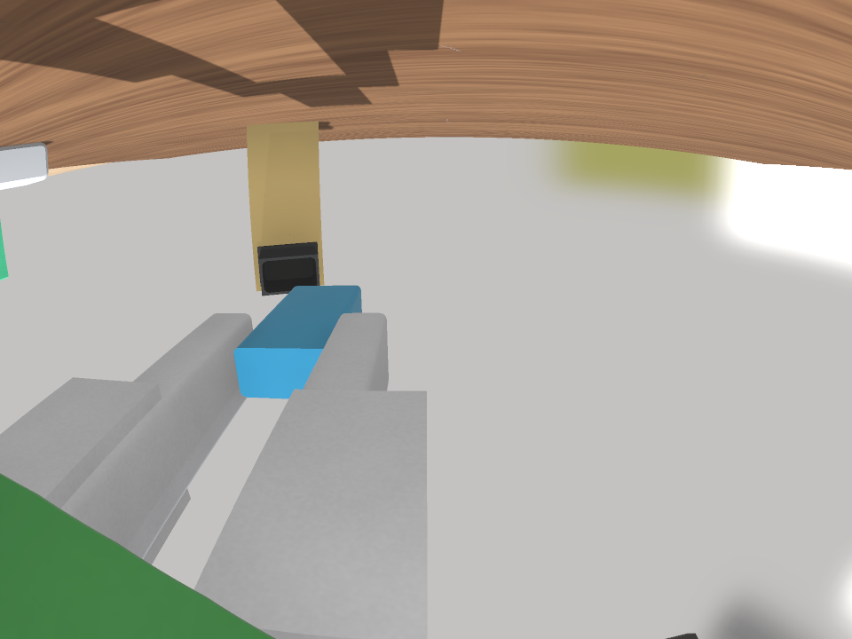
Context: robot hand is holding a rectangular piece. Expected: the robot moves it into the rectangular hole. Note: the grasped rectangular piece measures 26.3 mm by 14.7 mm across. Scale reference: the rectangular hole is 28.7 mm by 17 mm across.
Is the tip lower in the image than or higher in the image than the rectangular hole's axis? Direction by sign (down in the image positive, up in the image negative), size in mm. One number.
-3.7
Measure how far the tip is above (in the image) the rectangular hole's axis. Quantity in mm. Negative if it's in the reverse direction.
3.7
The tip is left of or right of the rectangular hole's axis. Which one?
Right
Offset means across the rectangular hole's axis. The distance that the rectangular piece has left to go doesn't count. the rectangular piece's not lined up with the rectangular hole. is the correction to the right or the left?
to the left
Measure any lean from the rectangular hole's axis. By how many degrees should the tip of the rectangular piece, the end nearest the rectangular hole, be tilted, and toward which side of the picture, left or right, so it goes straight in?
17° to the left
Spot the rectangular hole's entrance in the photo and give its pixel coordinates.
(289, 275)
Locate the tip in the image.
(327, 304)
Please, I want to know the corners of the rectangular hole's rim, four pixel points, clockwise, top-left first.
(261, 261), (315, 257), (317, 288), (264, 293)
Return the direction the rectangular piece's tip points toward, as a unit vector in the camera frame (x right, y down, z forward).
[0.00, -0.33, 0.94]
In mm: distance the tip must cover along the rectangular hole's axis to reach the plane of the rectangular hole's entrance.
Can't tell exactly from nearly end-on: probably 61 to 88 mm. A look from the side would help.
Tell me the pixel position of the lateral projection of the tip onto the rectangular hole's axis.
(294, 316)
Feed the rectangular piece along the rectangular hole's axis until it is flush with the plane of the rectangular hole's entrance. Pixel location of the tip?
(313, 266)
